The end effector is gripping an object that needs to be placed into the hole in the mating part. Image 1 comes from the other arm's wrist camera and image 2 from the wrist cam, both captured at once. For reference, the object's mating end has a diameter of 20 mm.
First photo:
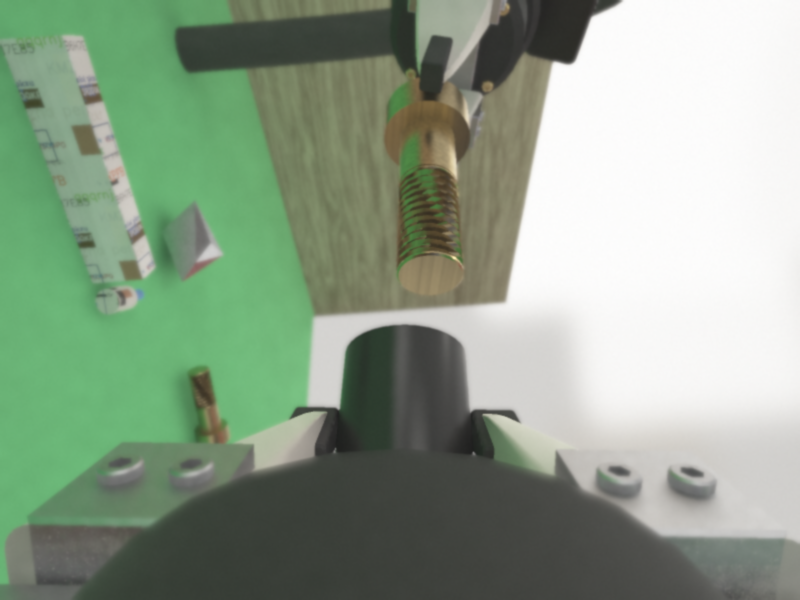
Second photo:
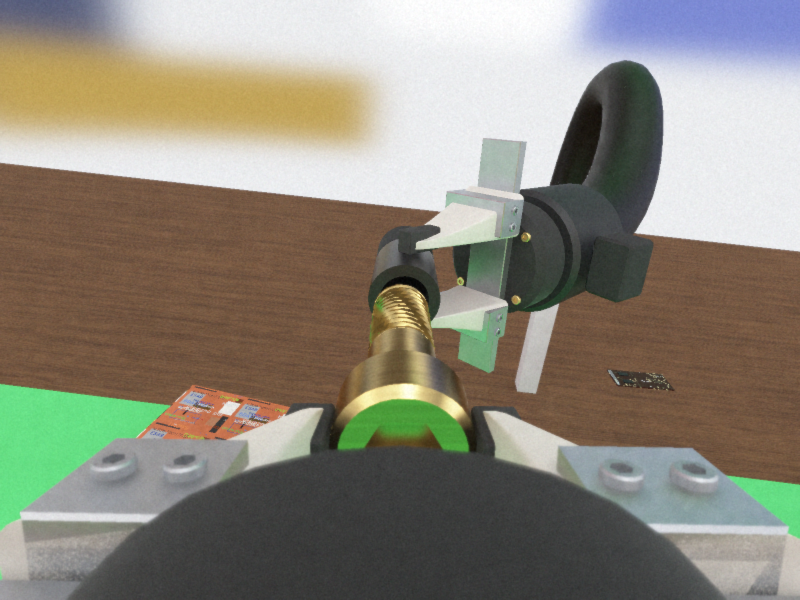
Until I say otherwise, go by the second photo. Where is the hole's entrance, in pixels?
(404, 299)
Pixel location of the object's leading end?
(400, 309)
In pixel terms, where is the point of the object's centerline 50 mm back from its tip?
(401, 381)
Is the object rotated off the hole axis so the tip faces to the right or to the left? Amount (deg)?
left, 1.2°
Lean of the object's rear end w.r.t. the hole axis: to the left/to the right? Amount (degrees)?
right, 1.2°
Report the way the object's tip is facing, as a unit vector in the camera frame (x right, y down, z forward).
[0.00, -0.36, 0.93]
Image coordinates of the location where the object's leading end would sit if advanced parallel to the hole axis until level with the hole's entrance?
(401, 284)
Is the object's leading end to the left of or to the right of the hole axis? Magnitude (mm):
left, 1.2 mm
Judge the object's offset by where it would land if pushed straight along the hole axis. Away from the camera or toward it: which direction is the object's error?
Toward the camera.
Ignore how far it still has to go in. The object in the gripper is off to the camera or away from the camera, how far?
To the camera, 6.8 mm.
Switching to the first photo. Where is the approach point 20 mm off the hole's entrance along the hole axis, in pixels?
(406, 294)
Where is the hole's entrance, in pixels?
(405, 358)
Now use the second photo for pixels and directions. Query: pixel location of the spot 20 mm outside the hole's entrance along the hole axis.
(403, 318)
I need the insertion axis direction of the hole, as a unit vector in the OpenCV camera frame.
[0.02, -0.36, 0.93]
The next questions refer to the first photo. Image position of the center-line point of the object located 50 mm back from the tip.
(427, 162)
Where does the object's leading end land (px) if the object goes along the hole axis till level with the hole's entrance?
(432, 361)
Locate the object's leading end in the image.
(430, 276)
